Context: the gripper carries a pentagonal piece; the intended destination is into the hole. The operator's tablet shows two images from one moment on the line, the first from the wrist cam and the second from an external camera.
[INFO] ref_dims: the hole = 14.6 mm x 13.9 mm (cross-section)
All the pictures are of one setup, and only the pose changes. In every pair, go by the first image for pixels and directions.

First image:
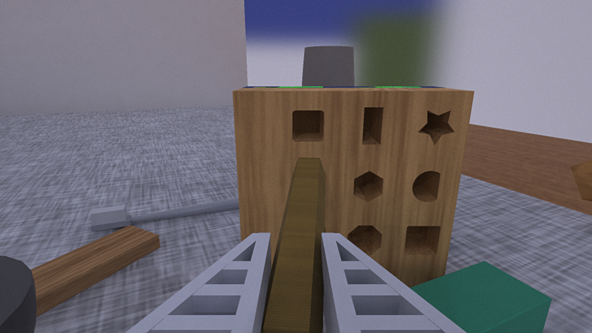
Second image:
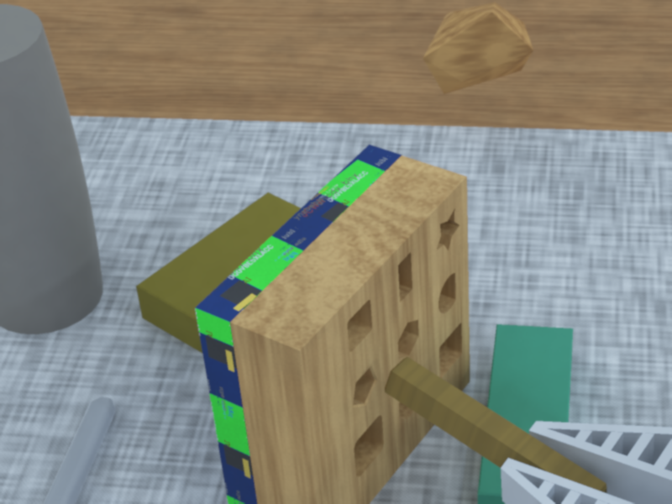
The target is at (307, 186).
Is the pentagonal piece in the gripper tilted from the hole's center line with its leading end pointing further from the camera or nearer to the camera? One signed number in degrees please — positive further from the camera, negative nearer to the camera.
-9
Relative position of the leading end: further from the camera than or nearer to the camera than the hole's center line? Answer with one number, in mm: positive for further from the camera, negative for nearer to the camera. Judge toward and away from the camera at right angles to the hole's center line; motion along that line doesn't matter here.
-13
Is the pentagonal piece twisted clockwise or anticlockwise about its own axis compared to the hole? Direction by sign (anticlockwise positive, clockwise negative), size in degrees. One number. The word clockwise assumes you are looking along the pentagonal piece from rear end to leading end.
0
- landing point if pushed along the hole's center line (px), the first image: (308, 160)
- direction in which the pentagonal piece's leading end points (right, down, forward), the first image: [0.09, -0.44, 0.89]

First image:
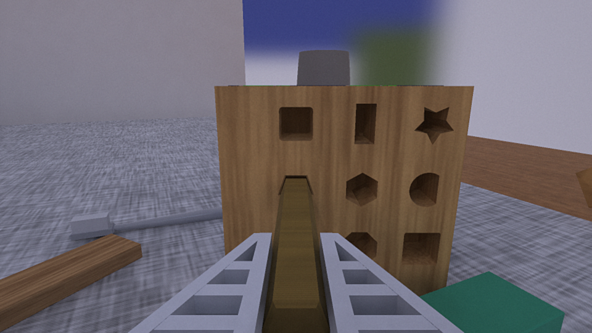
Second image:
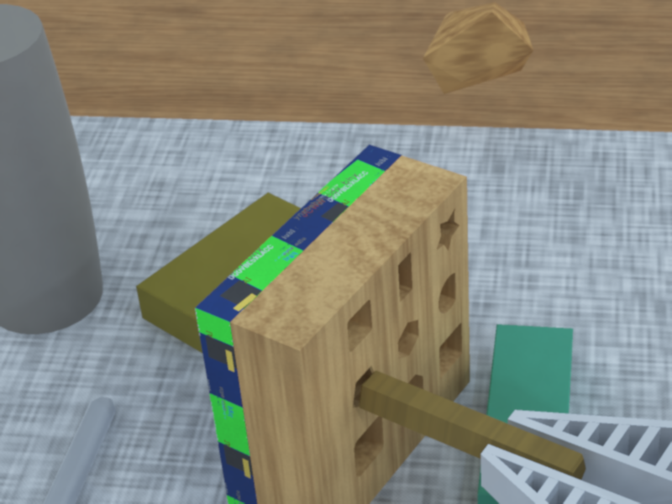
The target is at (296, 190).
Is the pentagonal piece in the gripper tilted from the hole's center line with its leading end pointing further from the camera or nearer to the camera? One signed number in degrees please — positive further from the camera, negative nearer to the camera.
0
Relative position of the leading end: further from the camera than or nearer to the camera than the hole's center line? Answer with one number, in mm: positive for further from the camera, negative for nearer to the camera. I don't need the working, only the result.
0
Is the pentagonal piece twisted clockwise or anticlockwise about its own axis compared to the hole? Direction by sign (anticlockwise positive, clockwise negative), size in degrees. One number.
0
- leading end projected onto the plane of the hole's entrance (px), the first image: (295, 190)
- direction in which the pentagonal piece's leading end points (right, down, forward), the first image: [0.00, -0.25, 0.97]
